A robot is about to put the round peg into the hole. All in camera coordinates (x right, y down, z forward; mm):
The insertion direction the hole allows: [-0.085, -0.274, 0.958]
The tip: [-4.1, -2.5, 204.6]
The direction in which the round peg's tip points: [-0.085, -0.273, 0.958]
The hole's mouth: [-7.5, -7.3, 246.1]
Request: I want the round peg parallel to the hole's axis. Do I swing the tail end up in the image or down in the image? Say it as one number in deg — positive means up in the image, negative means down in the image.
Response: 0
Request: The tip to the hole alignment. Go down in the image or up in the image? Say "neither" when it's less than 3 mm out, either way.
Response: Down
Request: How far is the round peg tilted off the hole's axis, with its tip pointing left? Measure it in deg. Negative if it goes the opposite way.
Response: 0
